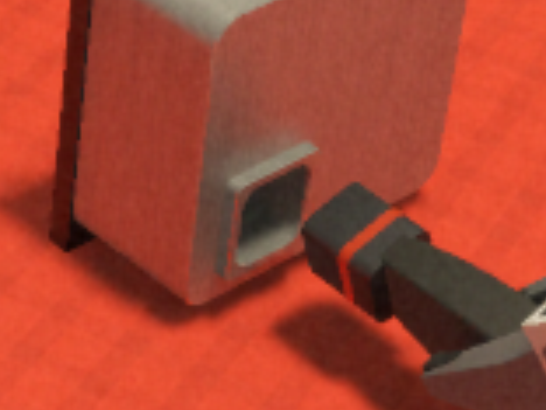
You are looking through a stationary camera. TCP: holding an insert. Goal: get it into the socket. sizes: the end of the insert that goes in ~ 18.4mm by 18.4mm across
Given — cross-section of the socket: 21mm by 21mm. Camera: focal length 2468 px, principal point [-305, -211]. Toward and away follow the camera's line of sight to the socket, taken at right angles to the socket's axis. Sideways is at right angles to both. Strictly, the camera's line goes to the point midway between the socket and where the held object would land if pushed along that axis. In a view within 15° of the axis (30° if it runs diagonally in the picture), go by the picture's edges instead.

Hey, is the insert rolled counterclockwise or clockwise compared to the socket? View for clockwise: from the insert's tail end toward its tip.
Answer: Counterclockwise
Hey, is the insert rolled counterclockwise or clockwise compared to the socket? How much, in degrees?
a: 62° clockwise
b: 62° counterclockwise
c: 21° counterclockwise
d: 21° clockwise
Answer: c
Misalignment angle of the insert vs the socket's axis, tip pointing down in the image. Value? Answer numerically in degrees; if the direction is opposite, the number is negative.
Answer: -2
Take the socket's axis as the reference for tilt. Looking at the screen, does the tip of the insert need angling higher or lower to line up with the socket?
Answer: Lower
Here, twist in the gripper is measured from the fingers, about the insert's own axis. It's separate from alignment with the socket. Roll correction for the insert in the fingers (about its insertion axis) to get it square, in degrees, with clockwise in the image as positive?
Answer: 15°
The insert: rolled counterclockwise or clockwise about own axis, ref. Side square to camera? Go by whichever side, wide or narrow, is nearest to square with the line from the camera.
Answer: Clockwise
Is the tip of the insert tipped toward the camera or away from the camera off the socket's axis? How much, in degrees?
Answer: 2° away
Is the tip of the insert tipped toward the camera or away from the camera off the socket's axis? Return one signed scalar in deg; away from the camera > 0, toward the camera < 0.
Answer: 2
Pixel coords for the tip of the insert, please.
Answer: [333, 226]
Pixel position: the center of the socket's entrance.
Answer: [273, 215]
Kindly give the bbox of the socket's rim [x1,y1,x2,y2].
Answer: [236, 161, 311, 269]
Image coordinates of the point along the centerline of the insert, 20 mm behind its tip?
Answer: [400, 275]
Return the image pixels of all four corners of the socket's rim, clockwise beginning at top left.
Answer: [246, 194], [311, 161], [300, 235], [236, 269]
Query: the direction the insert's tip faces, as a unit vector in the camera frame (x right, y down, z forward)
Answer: [-0.53, -0.40, 0.75]
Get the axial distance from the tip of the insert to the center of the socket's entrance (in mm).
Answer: 11.9
